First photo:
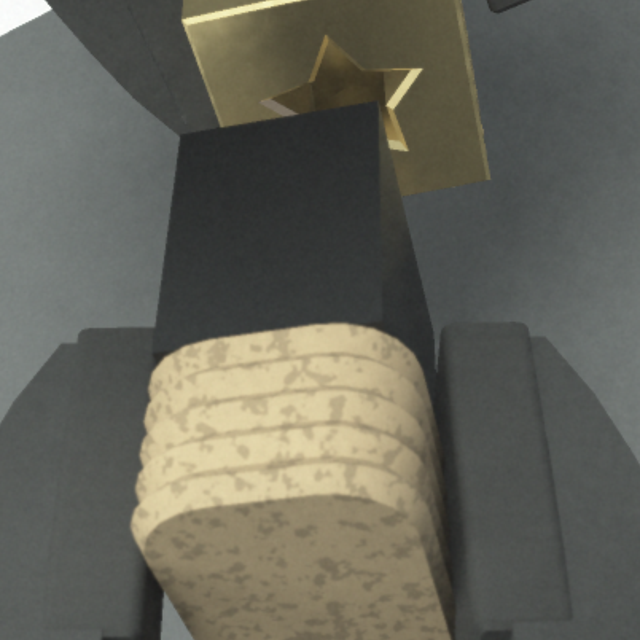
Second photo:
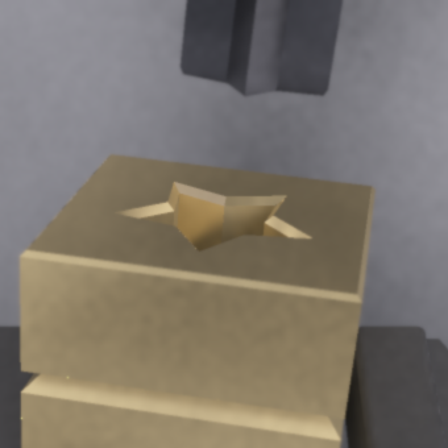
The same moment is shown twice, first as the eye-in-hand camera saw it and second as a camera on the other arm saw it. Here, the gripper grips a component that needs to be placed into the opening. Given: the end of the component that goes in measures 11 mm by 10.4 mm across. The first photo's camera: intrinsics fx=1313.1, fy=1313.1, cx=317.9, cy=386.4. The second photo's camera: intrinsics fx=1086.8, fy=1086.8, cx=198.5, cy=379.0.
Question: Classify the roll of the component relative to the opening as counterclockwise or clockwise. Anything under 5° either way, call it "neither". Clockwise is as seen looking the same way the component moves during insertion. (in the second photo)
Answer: neither
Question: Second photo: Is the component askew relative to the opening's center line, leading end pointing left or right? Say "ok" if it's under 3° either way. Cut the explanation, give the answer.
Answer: ok
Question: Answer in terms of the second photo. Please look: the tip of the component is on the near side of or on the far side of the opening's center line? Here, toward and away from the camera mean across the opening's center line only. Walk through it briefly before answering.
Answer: The second photo: leading end at (255, 80), opening at (217, 214)
The first photo: leading end at (318, 173), opening at (345, 107)
Let g be the gap along the axis, d the offset away from the second photo's camera, and s the offset to the right in the second photo
s ≈ 2.1 mm
In the second photo it looks 10.0 mm out along the axis: 0.94 g + 0.34 d = 10.0
In the first photo it looks 5.7 mm out along the axis: 0.6 g + 0.76 d + 0.24 s = 5.7
Solving: g = 11.4 mm, d = -2.2 mm
Answer: near side
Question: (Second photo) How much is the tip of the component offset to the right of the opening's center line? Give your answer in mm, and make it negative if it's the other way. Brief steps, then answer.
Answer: Leading end at (255, 80), opening at (217, 214)
Gap along the axis ≈ 11.5 mm
Pushed straight in, it lands at (242, 226)
Its miss has a component of 26.1 px right
Scale that way ≈ 12.46 px/mm
Offset = 26.1 / 12.46 = 2.1 mm
Answer: 2.1
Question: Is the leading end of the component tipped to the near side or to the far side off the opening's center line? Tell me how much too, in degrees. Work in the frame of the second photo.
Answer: 0°
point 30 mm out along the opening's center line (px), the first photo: (357, 334)
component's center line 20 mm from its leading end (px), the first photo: (314, 339)
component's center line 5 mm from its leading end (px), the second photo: (265, 10)
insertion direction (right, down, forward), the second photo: [-0.07, 0.88, 0.48]
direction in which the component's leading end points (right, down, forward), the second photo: [-0.11, 0.87, 0.47]
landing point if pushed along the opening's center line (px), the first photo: (316, 94)
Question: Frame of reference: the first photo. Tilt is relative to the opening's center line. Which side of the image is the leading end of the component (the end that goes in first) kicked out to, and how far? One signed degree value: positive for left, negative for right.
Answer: -2°
